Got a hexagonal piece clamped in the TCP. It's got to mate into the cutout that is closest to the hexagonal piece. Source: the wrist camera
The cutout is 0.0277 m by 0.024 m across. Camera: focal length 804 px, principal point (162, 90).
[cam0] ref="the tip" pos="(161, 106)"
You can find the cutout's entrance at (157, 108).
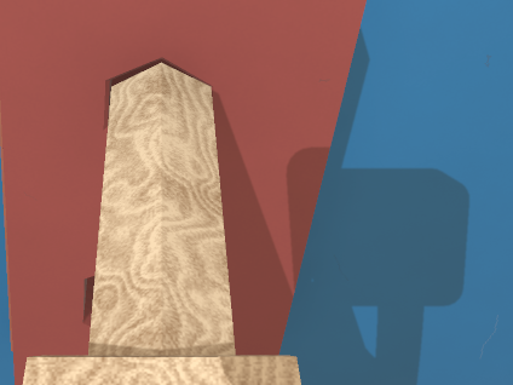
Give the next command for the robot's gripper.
Turn the hexagonal piece 4 degrees clockwise, as seen from its tail end. Shift the hexagonal piece 0.09 cm left and 0.51 cm farther from the camera. Then push it straight in.
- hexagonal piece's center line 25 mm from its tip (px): (161, 177)
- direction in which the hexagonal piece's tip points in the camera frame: [0.00, -0.57, 0.82]
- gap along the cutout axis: 0.63 cm
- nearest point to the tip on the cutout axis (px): (157, 124)
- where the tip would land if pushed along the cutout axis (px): (161, 91)
